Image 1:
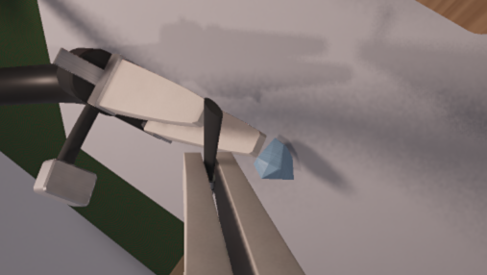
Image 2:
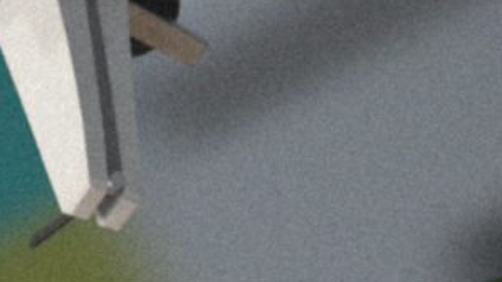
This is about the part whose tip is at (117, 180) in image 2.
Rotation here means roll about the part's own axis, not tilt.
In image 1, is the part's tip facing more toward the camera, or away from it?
away
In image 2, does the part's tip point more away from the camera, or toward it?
toward
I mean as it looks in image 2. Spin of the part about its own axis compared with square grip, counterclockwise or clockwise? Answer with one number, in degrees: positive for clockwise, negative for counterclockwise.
27.0
